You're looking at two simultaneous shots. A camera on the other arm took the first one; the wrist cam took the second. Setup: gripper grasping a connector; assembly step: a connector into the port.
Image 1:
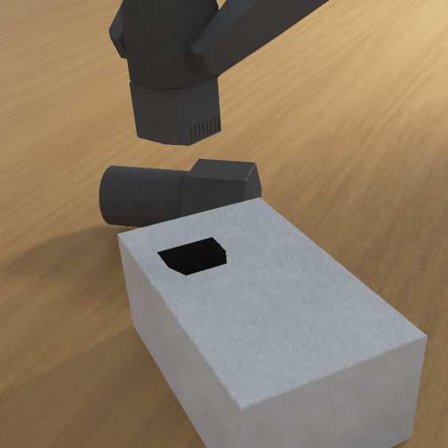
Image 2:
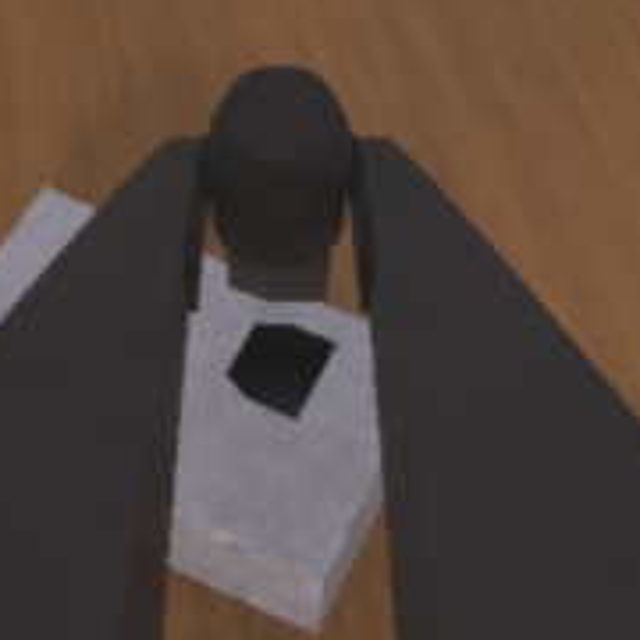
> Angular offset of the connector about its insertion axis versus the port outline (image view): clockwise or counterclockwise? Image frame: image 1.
counterclockwise

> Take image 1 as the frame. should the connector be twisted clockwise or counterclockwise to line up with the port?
clockwise
